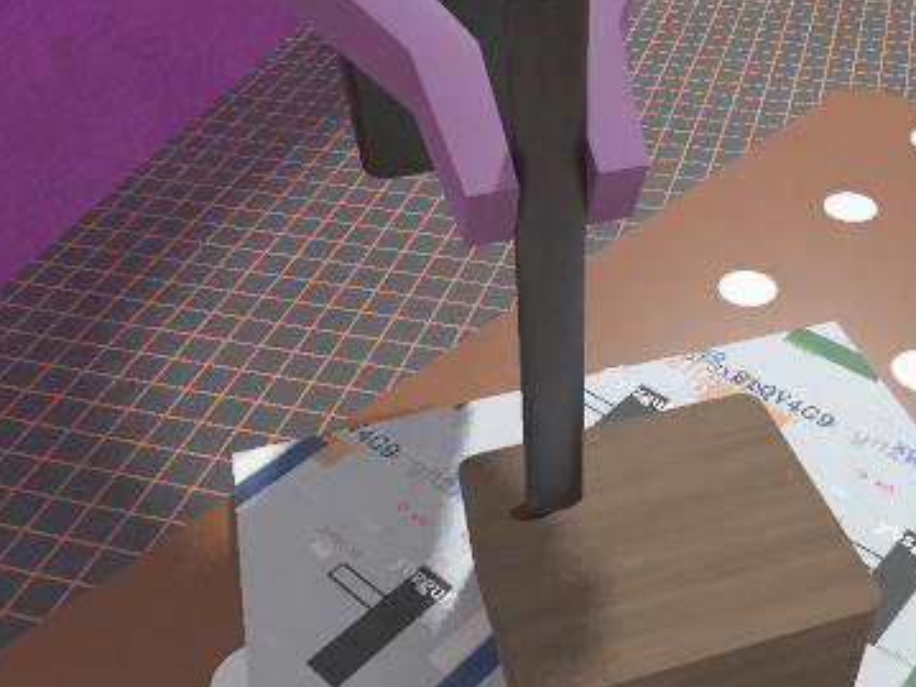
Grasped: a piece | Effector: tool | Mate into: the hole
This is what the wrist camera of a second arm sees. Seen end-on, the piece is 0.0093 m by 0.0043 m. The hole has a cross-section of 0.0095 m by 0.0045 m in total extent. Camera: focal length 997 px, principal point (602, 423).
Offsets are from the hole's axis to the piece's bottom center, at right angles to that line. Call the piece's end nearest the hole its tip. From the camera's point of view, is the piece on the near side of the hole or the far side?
The near side.
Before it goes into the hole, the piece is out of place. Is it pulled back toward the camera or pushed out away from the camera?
Pulled back
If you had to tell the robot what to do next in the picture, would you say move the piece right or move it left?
I'd say move it left.
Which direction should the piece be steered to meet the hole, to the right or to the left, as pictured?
It should be steered to the left.
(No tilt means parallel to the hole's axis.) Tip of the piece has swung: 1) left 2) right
1
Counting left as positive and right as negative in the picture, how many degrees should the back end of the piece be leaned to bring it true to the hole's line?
2°
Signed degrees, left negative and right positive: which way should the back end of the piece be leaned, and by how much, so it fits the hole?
-2°
